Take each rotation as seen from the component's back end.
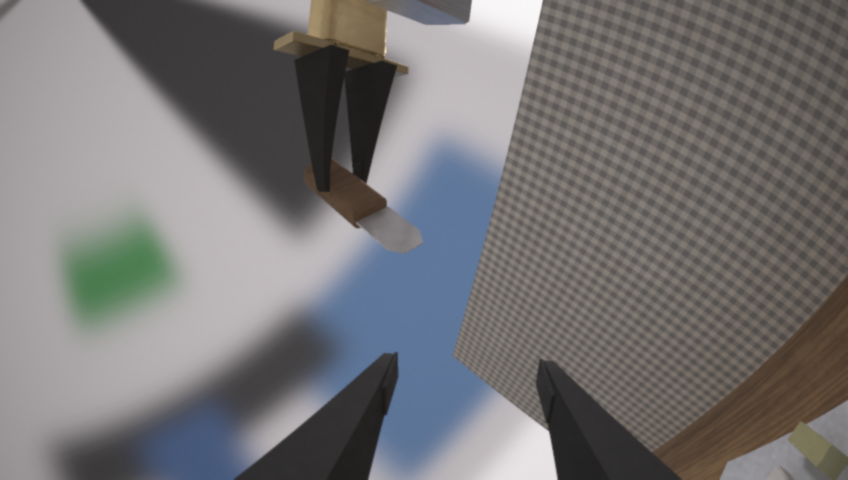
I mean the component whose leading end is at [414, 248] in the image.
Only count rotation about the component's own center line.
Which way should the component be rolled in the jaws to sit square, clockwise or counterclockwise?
Counterclockwise
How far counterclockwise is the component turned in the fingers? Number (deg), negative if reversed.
-24
